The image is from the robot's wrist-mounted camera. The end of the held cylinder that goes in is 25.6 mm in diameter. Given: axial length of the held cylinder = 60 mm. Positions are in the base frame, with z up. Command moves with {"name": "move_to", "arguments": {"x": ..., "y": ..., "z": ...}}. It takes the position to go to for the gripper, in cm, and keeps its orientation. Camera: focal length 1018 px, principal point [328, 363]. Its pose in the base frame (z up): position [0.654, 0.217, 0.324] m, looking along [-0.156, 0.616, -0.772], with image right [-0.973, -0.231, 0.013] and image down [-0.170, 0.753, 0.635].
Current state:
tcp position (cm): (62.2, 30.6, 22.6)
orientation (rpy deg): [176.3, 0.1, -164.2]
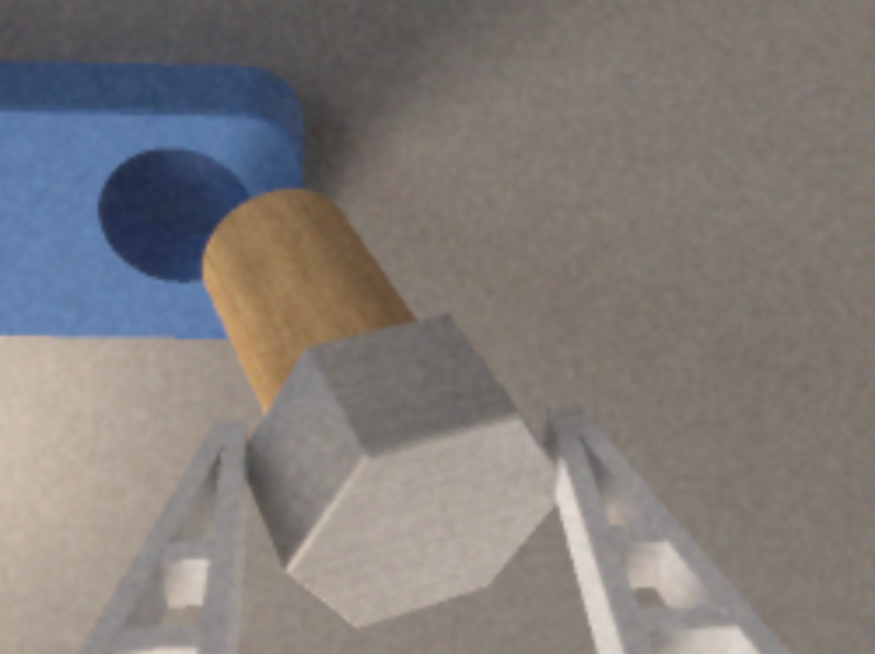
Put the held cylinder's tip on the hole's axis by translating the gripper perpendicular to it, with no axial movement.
{"name": "move_to", "arguments": {"x": 63.9, "y": 30.7, "z": 22.6}}
